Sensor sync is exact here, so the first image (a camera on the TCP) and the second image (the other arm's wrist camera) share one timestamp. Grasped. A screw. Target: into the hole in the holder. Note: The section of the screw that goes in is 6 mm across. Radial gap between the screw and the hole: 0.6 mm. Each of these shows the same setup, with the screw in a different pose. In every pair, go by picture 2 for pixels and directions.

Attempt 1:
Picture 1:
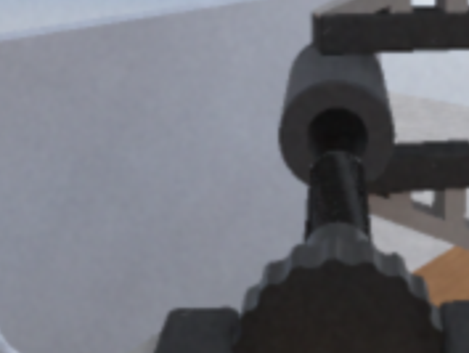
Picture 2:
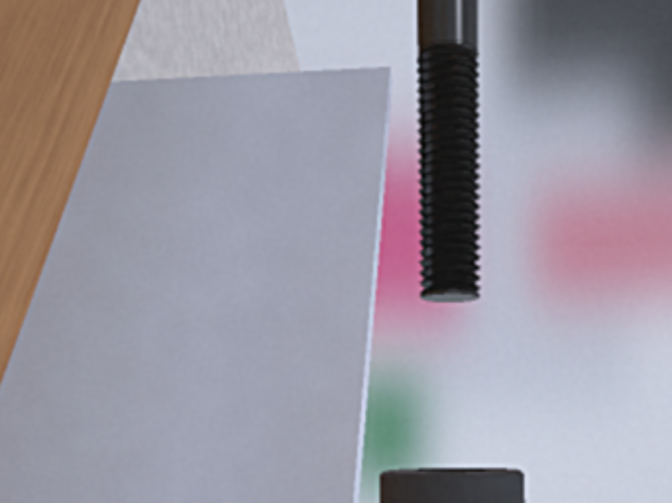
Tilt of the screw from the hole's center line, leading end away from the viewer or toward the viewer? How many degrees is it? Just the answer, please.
0 degrees
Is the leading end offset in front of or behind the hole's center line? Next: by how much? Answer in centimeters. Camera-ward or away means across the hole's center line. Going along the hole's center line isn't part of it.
0.00 cm
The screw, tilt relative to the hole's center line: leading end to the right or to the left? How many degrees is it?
0 degrees
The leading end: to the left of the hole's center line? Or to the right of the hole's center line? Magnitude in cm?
0.00 cm
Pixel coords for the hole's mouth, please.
(452, 470)
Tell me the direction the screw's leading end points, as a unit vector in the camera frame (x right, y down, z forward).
[0.01, 1.00, 0.00]

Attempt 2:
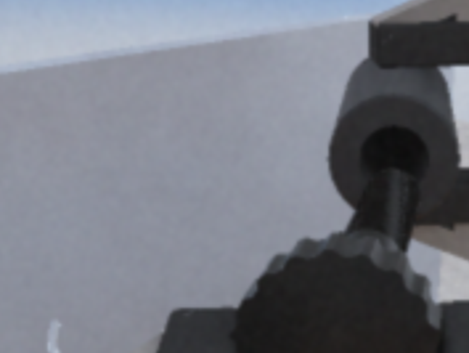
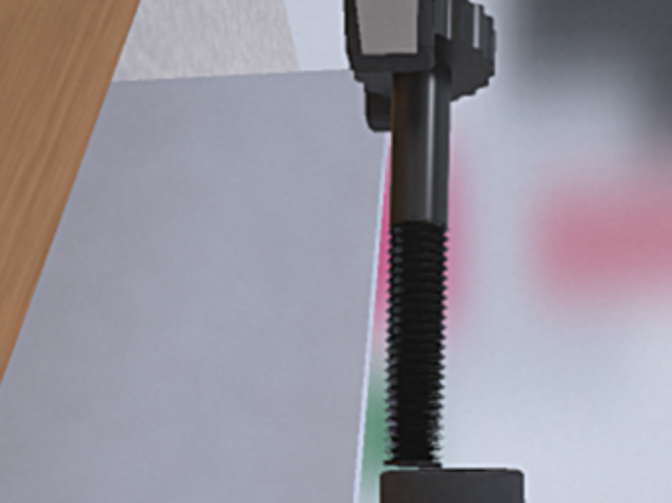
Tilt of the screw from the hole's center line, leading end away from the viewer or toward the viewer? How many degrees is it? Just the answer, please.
4 degrees toward
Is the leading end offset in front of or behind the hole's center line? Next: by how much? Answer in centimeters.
0.02 cm behind
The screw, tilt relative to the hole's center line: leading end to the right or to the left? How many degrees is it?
2 degrees left
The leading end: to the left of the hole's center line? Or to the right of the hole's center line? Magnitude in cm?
0.37 cm left
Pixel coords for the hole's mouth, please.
(452, 470)
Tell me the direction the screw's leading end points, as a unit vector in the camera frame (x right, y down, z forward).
[-0.02, 1.00, -0.08]

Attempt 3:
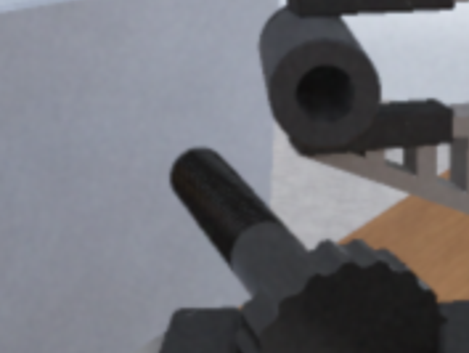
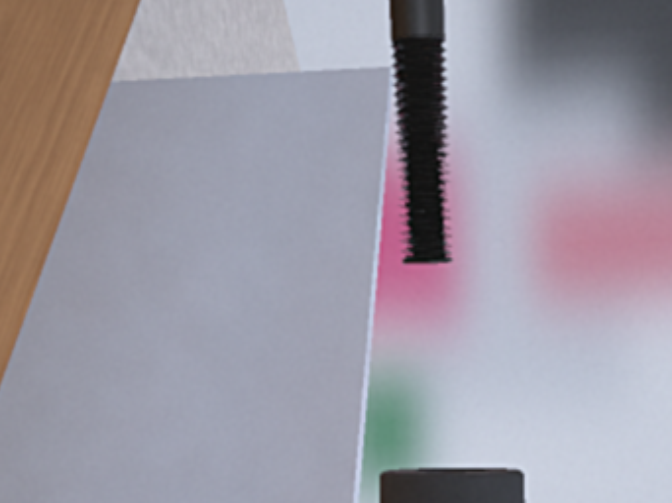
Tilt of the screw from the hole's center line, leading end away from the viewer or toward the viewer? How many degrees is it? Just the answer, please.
15 degrees away
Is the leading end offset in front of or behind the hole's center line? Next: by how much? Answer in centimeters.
1.51 cm behind
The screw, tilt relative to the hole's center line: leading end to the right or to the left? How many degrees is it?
2 degrees right
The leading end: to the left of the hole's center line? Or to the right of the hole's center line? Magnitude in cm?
0.23 cm left
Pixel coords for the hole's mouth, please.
(452, 470)
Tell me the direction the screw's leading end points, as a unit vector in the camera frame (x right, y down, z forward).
[0.04, 0.97, 0.25]

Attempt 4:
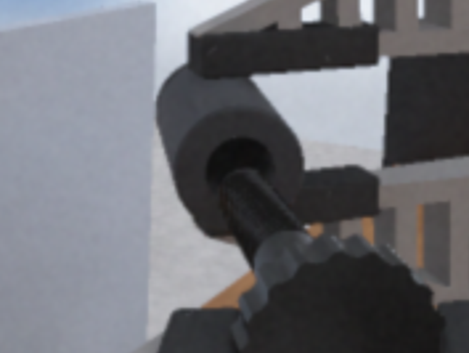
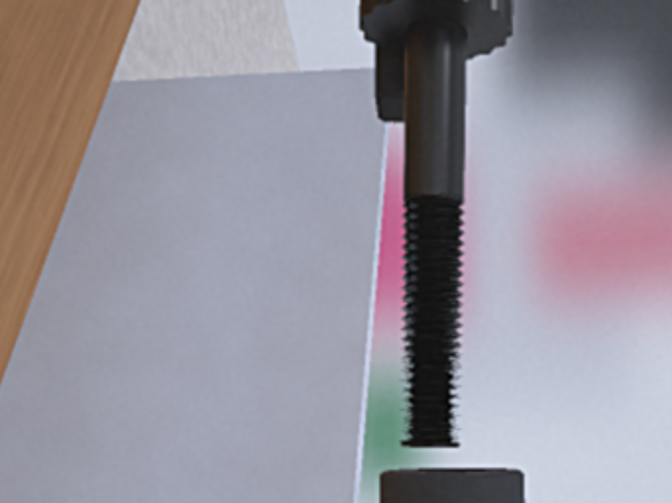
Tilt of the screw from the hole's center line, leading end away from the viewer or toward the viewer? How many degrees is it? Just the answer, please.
1 degree away
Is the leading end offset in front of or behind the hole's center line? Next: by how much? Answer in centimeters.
0.01 cm in front
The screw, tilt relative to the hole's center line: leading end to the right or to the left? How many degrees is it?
1 degree left
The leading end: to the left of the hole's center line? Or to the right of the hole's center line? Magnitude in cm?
0.20 cm left
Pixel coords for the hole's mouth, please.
(452, 470)
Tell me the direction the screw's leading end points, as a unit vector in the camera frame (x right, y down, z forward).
[-0.01, 1.00, 0.02]

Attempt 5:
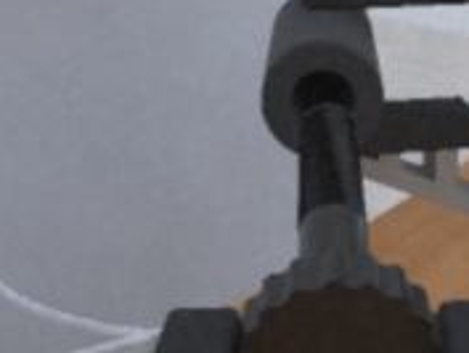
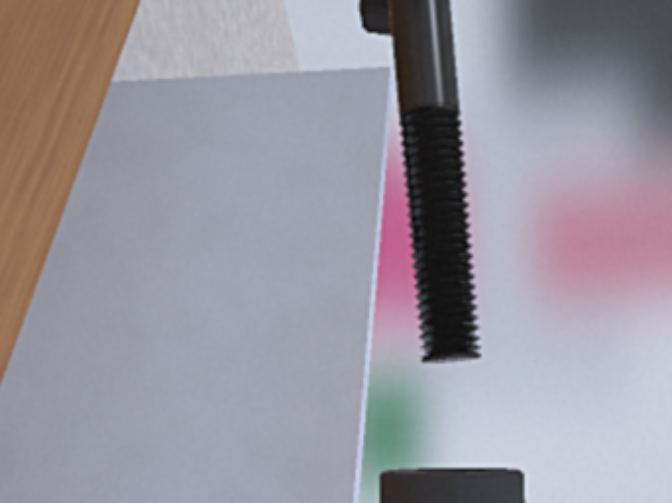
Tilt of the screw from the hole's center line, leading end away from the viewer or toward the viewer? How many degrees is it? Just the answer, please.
1 degree away
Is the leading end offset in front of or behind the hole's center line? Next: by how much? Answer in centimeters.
0.05 cm in front
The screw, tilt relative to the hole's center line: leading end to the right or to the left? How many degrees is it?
5 degrees right
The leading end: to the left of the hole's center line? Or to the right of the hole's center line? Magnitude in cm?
0.01 cm right
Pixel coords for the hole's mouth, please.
(452, 470)
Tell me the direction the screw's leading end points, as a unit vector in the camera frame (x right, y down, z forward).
[0.09, 1.00, 0.01]
